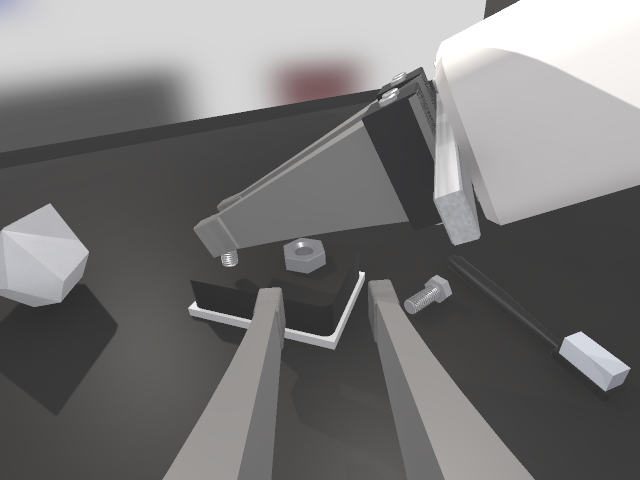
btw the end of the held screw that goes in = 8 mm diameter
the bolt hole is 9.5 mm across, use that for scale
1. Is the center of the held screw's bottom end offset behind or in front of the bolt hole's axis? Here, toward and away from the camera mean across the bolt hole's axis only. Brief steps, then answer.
Tip at (230,262), bolt hole at (303,248)
Gap along the axis ≈ 0.4 mm
Pushed straight in, it lands at (230,263)
Its miss has a component of 3.2 px toward the viewer
Scale that way ≈ 1.06 px/mm
Offset = 3.2 / 1.06 = 3.0 mm
Final answer: in front
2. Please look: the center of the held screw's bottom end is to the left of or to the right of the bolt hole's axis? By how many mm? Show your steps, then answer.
Tip at (230,262), bolt hole at (303,248)
Gap along the axis ≈ 0.4 mm
Pushed straight in, it lands at (230,263)
Its miss has a component of 74.6 px to the left
Scale that way ≈ 1.98 px/mm
Offset = 74.6 / 1.98 = 37.7 mm
Final answer: 37.7 mm left
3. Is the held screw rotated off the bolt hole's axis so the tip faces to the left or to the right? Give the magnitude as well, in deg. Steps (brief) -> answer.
Tip at (230,262)
10 mm back along its center line: (227,245)
If it were straight, that would be at (226,245)
The difference has a component of 1.1 px to the right
At about 2.11 px/mm, that's 1.1 / 2.11 = 0.5 mm
Its top leans asin(0.5 / 10) = 3° that way, so its tip points to the left
Final answer: 3° left
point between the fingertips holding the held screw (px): (218,227)
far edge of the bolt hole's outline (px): (302,243)
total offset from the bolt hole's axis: 37.8 mm
